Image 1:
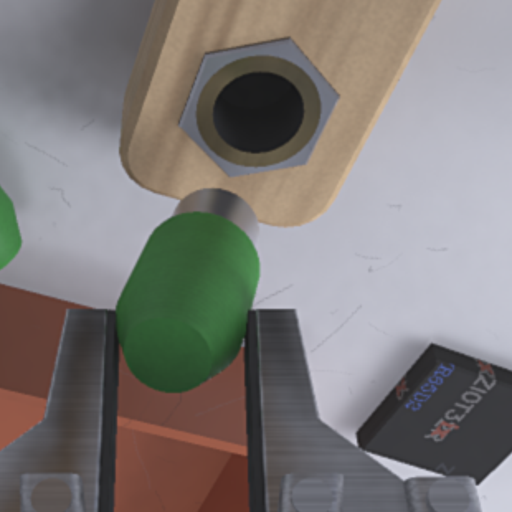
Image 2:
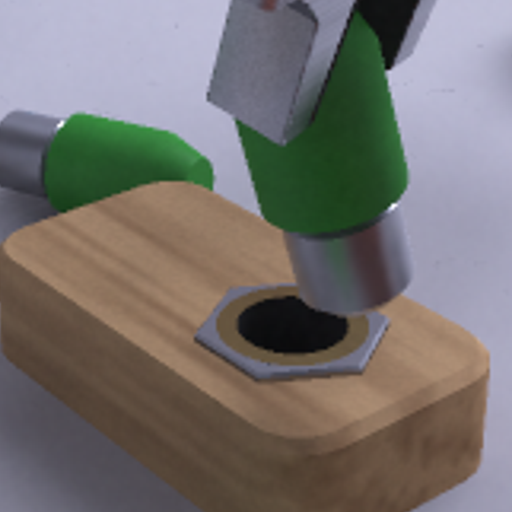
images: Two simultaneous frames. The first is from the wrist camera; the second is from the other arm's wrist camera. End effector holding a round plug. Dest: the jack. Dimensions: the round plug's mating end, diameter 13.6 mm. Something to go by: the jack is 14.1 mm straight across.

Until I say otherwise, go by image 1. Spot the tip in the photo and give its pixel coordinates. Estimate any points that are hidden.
[216, 223]
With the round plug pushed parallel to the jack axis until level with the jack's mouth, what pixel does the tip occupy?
[215, 181]
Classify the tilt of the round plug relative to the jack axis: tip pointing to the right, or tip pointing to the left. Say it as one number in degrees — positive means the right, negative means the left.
9.8
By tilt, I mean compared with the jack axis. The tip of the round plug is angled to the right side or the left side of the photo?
It is angled to the right side.
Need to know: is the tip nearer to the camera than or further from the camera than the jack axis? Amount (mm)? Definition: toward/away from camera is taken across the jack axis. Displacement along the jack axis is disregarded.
Further, 11.6 mm
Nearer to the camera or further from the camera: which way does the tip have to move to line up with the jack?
Nearer
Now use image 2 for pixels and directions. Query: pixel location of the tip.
[359, 291]
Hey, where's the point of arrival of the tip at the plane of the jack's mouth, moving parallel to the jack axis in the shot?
[355, 376]
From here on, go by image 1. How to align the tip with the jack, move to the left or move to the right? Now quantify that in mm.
Right, 7.6 mm
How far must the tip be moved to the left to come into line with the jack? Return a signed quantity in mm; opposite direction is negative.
-7.6
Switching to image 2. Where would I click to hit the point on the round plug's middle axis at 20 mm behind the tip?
[321, 144]
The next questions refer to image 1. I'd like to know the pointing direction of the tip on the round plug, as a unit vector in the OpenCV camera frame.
[0.19, -0.53, 0.82]
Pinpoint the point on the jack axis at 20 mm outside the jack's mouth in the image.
[266, 187]
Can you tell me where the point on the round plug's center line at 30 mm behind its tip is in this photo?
[179, 324]
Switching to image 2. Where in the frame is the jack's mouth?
[292, 324]
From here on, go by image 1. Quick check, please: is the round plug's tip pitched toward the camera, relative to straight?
No
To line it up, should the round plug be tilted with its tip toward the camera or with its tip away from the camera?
Tilt it 11.4° with its tip toward the camera.
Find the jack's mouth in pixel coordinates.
[258, 113]
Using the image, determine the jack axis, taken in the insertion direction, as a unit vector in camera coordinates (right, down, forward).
[0.00, -0.69, 0.73]
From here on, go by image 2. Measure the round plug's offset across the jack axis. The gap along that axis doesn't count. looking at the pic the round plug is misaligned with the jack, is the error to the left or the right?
to the right
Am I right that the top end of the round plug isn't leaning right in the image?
Yes
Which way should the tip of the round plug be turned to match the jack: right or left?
Left
